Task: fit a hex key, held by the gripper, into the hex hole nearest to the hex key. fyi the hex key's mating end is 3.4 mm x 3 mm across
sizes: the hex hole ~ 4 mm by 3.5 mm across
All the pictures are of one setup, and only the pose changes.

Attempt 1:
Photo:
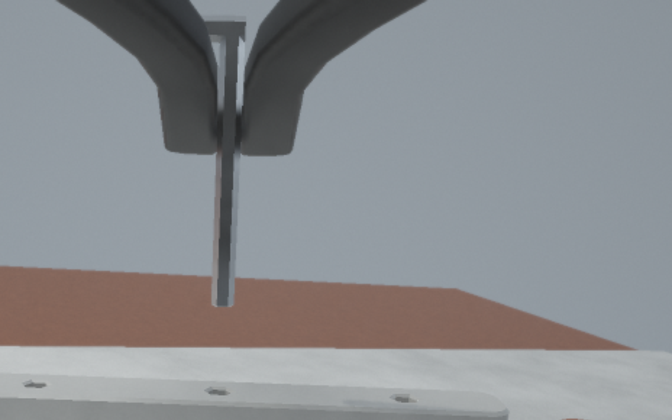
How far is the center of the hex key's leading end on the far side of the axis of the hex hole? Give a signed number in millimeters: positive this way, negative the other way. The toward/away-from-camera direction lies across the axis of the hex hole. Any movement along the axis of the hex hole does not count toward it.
-0.1

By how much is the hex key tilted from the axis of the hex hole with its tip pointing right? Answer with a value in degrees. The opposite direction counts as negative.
0

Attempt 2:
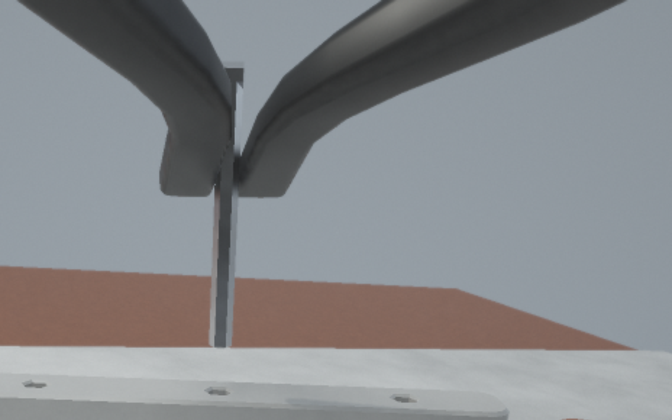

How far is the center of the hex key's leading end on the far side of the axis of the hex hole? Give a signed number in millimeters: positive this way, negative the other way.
-2.0

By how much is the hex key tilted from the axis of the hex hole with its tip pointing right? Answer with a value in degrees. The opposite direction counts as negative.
0

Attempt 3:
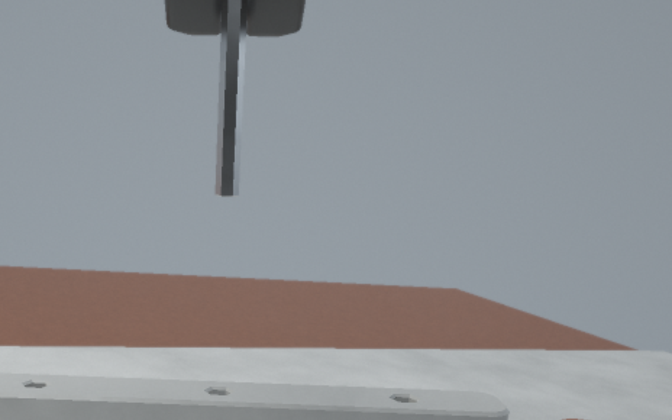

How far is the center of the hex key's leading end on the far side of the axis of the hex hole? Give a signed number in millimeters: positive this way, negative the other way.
0.0

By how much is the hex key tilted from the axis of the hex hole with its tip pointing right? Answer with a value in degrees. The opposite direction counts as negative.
0

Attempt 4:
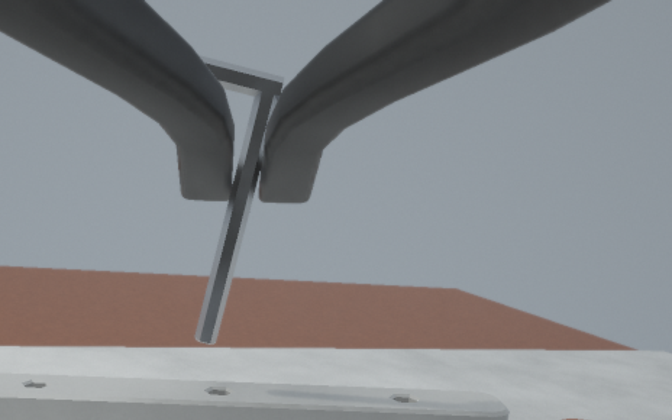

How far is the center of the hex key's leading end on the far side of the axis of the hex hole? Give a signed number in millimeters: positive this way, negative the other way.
+2.0

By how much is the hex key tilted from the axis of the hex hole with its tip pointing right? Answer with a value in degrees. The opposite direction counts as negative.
-12

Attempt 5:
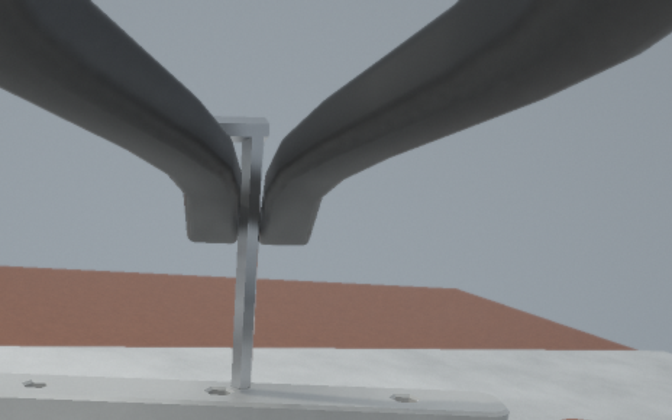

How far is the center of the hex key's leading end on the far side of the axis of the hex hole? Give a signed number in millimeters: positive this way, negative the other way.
+0.3

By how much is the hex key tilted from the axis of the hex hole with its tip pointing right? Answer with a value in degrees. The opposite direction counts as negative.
0

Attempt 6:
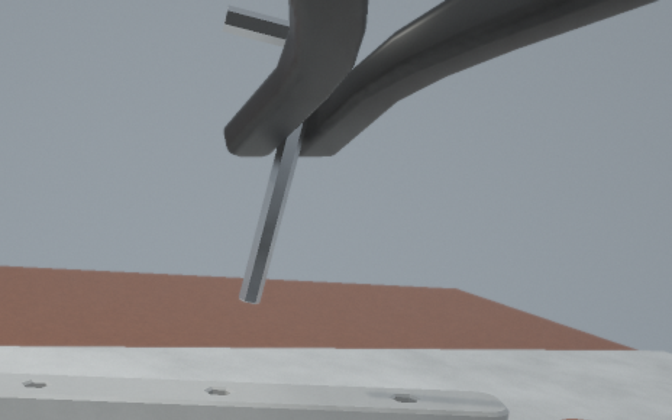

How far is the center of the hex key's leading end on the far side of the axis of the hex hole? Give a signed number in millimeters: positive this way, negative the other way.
+4.5

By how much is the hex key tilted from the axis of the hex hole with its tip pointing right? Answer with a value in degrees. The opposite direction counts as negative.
-12

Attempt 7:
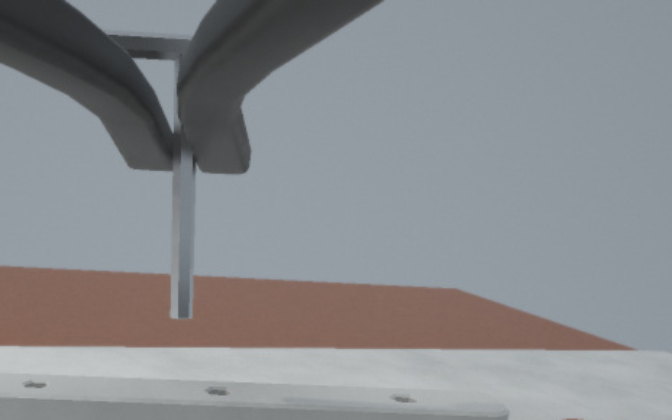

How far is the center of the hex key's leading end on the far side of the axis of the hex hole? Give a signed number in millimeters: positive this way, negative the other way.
-0.6

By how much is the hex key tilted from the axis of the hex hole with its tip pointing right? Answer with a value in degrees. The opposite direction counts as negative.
0
